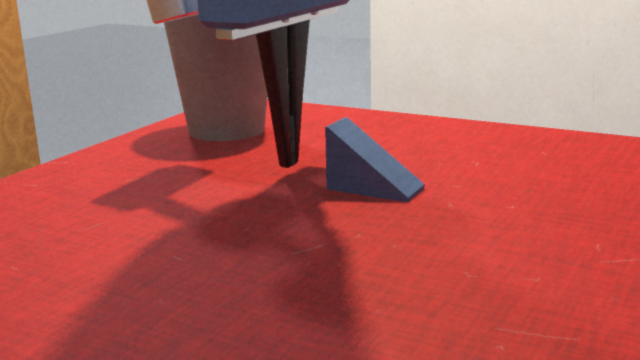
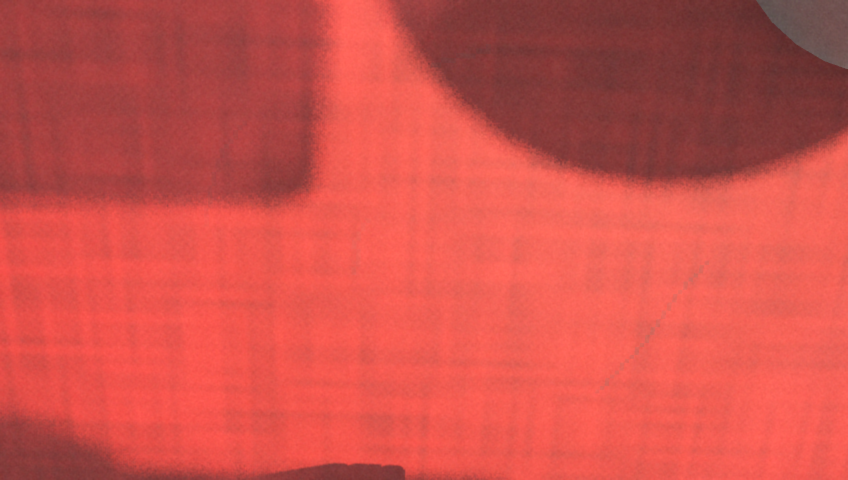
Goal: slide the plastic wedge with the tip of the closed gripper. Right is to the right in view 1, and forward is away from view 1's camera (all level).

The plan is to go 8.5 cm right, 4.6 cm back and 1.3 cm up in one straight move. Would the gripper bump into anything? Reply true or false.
true
